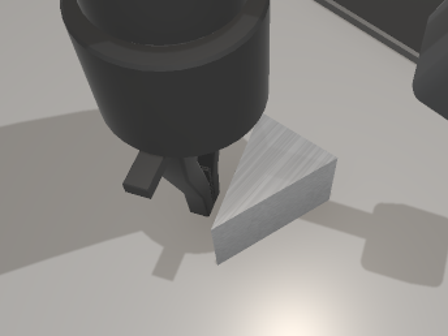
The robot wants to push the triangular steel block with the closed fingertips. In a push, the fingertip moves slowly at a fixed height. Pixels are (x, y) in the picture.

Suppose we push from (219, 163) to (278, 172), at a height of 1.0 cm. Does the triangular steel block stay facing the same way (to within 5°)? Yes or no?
No
